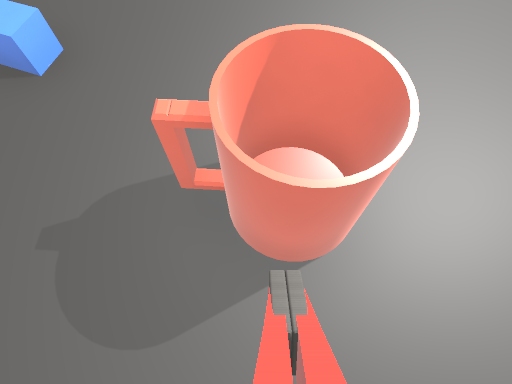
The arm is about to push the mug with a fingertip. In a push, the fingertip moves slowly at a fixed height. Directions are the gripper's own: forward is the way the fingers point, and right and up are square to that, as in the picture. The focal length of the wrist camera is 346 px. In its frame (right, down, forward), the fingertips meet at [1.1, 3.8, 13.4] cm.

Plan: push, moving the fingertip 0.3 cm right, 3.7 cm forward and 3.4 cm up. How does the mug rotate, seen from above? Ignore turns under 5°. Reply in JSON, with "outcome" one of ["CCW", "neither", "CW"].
{"outcome": "neither"}

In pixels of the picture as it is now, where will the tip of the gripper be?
[286, 174]

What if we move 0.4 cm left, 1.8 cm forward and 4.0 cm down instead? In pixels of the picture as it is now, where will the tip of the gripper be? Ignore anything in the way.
[271, 334]

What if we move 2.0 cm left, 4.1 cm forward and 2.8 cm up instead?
[237, 184]

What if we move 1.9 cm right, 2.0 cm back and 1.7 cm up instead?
[349, 283]

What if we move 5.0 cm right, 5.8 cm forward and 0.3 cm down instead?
[367, 227]

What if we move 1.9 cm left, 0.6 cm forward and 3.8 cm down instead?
[238, 351]

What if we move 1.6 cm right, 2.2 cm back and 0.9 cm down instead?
[335, 350]

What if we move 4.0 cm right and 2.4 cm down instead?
[380, 336]

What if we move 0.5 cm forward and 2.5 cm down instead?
[281, 329]
